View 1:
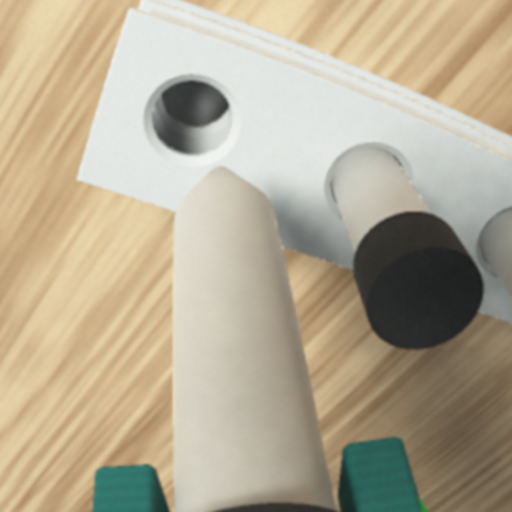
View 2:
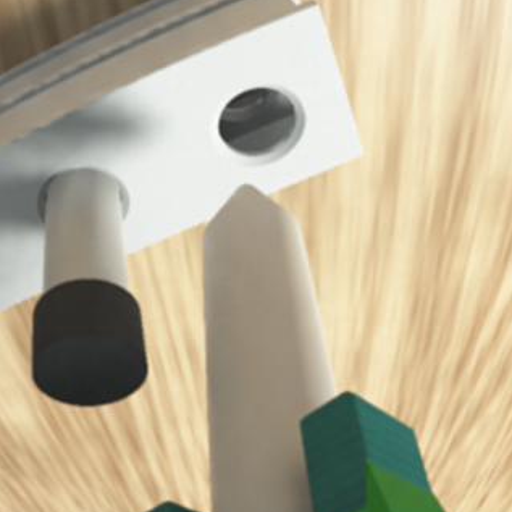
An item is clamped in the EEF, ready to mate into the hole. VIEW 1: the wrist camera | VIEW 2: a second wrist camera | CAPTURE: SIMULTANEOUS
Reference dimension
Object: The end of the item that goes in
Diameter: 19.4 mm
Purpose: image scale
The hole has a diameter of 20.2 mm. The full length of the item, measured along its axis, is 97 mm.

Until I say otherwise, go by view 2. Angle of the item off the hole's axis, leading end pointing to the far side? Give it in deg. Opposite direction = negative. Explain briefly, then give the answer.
Leading end at (246, 192)
50 mm back along its center line: (268, 370)
If it were straight, that would be at (311, 379)
The difference has a component of 20.4 px to the near side
At about 3.56 px/mm, that's 20.4 / 3.56 = 5.7 mm
Its tail end leans asin(5.7 / 50) = 7° that way, so its leading end points to the far side
Answer: 7
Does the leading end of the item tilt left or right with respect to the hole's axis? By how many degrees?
right, 6°
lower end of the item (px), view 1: (220, 175)
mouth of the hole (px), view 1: (191, 121)
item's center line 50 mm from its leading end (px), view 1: (237, 349)
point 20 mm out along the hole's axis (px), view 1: (187, 149)
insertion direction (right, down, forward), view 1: [-0.02, -0.49, 0.87]
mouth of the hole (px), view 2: (258, 126)
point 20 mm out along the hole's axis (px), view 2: (279, 172)
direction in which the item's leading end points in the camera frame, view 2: [-0.08, -0.62, 0.78]
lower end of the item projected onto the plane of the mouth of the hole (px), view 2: (225, 134)
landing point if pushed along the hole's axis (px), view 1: (221, 138)
